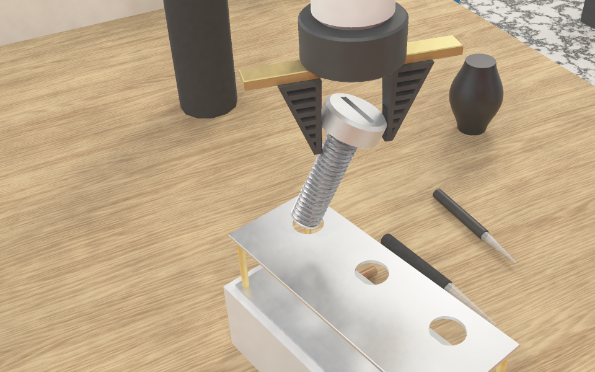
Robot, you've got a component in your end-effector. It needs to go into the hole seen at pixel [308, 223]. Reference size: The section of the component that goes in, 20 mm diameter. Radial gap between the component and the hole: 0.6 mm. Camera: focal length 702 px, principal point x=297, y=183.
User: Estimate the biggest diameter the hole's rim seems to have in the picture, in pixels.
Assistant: 32 px
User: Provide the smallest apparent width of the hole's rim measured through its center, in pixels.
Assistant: 21 px
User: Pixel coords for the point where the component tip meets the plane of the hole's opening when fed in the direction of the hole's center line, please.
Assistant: x=305, y=246
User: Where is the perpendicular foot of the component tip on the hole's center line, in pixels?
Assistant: x=307, y=196
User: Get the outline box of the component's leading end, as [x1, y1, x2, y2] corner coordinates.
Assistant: [291, 209, 318, 228]
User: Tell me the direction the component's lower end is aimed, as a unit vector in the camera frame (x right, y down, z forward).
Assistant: [-0.36, 0.78, 0.51]
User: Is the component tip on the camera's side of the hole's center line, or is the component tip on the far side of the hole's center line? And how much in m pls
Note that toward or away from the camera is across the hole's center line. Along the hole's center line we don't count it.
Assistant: camera's side, 0.0219 m
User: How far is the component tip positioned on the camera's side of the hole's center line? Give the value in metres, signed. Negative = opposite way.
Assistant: +0.0219
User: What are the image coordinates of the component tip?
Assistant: x=304, y=219
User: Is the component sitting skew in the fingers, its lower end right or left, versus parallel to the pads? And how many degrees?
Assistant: left, 24.1 degrees
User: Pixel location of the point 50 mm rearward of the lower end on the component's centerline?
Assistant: x=335, y=154
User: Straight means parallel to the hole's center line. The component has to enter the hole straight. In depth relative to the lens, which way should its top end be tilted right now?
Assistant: Toward the lens
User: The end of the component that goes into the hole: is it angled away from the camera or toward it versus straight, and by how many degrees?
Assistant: Toward the camera, 5.0°
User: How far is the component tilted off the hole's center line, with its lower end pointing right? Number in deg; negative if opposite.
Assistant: -23.6
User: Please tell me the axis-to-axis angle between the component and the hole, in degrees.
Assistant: 24.1 degrees
